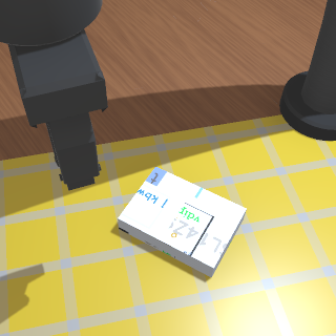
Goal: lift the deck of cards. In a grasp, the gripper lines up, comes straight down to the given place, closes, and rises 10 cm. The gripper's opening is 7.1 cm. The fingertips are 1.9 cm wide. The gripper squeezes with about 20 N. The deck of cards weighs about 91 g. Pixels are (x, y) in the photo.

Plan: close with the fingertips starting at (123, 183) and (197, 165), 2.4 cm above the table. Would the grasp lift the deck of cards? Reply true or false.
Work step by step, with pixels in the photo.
Way in: clear.
Between the pads: nothing. They close 0.6 cm short of it.
Answer: false
